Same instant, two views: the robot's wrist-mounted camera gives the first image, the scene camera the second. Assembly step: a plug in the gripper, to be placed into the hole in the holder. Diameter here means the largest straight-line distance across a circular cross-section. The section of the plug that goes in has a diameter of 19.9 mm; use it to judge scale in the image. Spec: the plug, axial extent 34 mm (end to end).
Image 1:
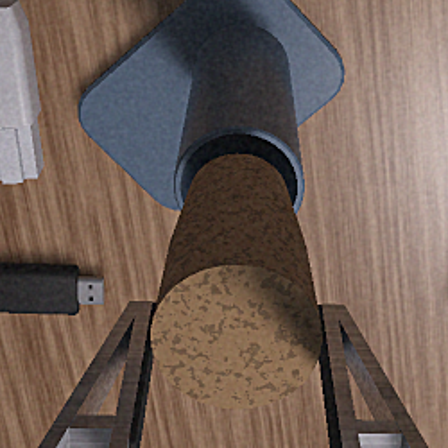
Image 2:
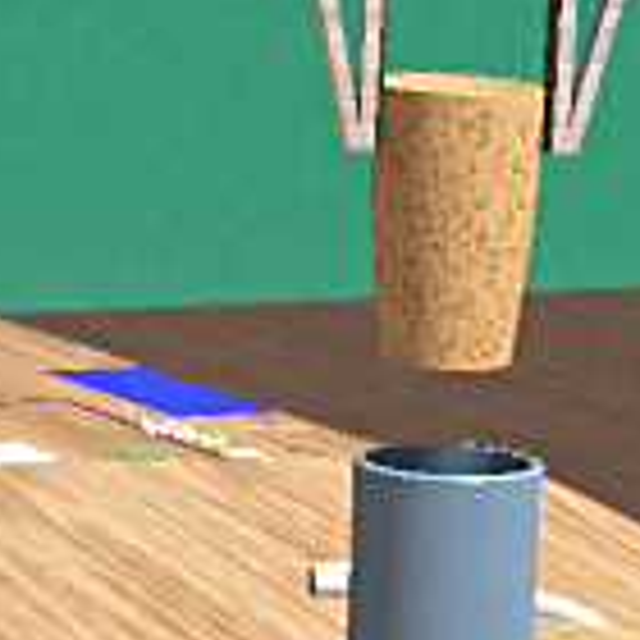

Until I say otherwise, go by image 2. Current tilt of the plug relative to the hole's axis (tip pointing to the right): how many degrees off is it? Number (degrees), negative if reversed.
-0.6

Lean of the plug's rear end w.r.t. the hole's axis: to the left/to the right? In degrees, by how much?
Right, 0.6 deg

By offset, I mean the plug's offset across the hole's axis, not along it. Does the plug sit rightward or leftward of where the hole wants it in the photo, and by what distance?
Leftward, 1.0 mm

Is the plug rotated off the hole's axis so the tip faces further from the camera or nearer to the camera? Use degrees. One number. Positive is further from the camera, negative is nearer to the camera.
0.7

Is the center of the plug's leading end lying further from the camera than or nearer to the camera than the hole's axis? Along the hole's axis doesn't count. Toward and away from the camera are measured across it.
Further

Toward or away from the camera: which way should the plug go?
Toward the camera
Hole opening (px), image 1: x=238, y=187
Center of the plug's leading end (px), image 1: x=238, y=198
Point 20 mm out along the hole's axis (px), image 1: x=237, y=250
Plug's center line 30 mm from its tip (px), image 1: x=236, y=319
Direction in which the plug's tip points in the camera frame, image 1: [0.01, -0.30, 0.95]
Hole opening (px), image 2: x=448, y=460
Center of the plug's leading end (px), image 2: x=444, y=358
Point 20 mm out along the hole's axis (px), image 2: x=455, y=298
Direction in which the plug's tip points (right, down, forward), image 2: [-0.05, 0.99, 0.13]
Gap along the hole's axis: 11.9 mm
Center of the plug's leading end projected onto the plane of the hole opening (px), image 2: x=440, y=454
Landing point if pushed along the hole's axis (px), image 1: x=239, y=164
